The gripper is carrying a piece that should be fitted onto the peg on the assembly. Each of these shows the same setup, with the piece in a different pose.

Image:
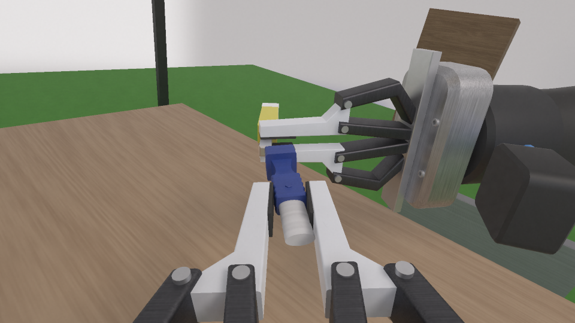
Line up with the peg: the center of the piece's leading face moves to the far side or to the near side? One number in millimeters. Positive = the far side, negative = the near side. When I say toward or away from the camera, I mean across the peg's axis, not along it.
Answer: 2.3

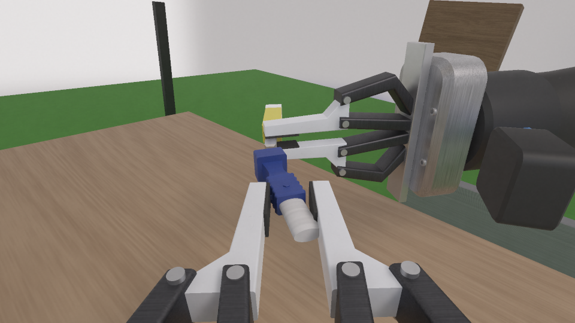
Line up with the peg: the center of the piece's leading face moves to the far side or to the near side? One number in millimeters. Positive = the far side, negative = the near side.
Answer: 2.2

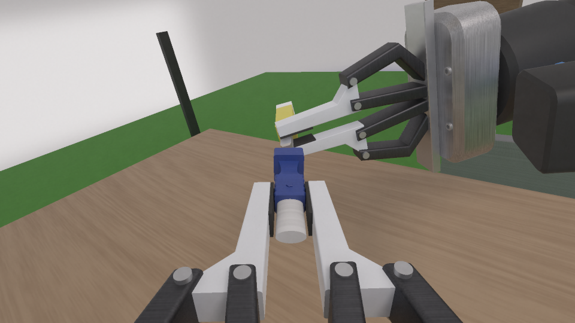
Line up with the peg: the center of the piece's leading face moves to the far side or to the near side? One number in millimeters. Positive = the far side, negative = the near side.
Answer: 1.6

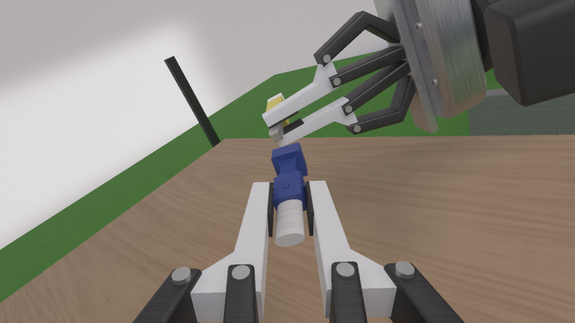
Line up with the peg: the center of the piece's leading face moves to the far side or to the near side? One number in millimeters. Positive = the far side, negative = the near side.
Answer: -1.4

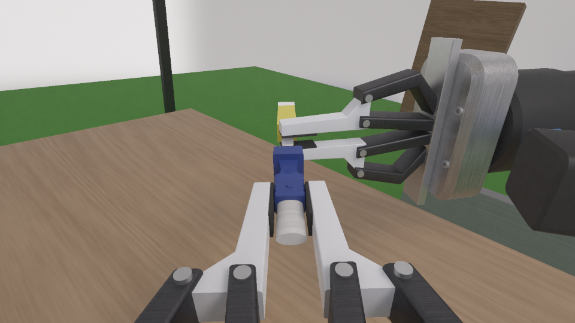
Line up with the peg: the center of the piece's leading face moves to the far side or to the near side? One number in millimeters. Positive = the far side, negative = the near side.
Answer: 0.0

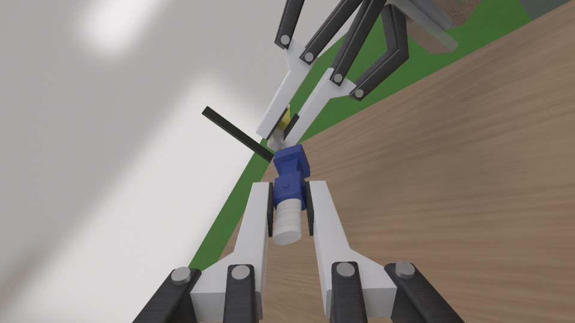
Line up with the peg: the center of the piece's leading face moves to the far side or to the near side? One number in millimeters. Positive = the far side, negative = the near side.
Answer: -4.4

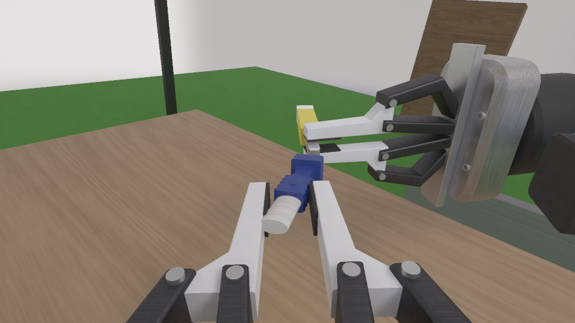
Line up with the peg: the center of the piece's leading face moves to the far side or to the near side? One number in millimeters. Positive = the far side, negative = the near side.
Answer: -0.4
